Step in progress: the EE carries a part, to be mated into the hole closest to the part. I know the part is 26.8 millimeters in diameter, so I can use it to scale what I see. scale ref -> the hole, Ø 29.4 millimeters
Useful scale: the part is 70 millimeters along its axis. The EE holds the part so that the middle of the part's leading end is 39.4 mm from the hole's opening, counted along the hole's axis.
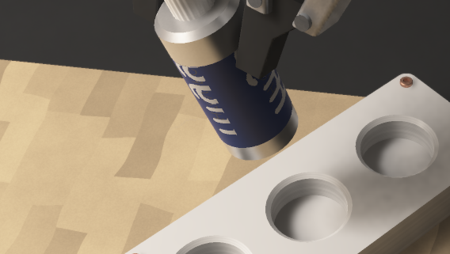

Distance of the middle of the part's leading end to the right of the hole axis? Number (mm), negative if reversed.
-12.2
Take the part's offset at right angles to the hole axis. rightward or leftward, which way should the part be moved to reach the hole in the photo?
rightward
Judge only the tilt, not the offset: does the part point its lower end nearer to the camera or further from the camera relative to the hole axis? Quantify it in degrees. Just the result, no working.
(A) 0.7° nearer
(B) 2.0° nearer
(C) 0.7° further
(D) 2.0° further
B
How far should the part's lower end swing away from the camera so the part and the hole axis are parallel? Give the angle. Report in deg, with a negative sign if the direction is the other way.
2.0
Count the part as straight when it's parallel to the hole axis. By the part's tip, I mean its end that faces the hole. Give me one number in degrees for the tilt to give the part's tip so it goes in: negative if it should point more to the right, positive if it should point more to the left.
+13.0°
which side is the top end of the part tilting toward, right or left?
left
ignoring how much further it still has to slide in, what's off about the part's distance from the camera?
it's too far
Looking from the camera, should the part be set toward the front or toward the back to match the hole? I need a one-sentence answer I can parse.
It should be set toward the front.
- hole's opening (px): (308, 206)
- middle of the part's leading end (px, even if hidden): (263, 133)
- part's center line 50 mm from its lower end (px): (204, 24)
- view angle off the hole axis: 36.7°
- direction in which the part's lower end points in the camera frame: [0.29, 0.58, 0.76]
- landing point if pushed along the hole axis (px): (275, 201)
